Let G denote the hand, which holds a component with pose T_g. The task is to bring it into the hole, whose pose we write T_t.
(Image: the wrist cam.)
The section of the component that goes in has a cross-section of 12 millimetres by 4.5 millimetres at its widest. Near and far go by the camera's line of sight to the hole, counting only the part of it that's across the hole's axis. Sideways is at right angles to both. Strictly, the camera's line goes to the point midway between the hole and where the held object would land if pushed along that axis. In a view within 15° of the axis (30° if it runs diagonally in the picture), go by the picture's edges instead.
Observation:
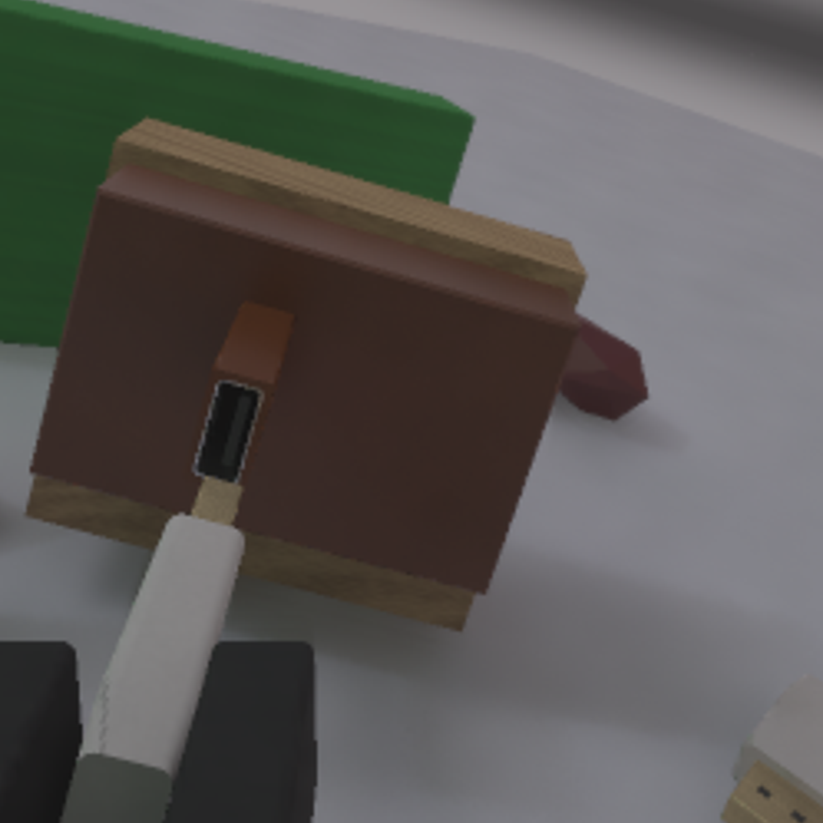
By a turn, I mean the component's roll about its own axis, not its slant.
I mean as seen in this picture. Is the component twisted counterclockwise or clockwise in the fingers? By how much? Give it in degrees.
Clockwise, 17°

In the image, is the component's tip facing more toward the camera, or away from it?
Away

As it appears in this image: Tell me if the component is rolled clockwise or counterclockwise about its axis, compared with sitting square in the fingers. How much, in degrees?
Clockwise, 17°

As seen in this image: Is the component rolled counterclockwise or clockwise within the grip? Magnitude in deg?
Clockwise, 17°
